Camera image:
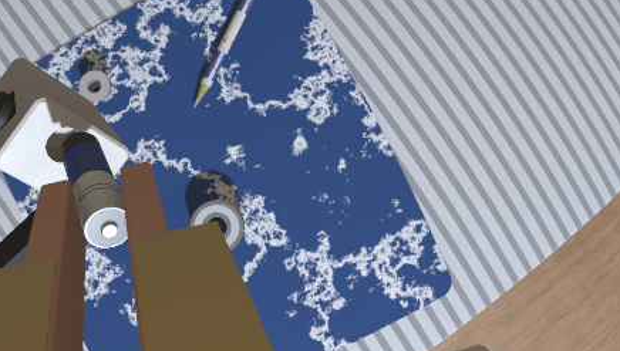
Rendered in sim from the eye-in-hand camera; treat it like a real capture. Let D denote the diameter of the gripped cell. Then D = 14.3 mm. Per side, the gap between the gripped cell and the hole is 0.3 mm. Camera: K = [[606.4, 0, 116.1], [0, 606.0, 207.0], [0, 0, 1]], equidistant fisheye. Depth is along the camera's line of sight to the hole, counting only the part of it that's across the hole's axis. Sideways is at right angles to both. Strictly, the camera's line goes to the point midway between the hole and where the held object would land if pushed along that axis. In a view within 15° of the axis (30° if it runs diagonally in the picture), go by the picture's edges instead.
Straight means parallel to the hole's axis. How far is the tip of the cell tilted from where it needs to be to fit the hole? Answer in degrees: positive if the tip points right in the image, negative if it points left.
+6°

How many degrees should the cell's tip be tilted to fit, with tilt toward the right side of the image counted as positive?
-6°

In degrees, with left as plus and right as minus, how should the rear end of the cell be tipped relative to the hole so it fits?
-6°

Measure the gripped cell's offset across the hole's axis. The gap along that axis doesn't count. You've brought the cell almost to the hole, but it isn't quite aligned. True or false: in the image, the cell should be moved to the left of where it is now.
True

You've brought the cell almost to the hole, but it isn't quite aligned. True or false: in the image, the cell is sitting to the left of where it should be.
False

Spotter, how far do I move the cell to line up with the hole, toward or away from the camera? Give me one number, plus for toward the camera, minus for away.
-3.3 mm

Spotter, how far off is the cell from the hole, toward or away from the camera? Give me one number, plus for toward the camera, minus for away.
+3.3 mm
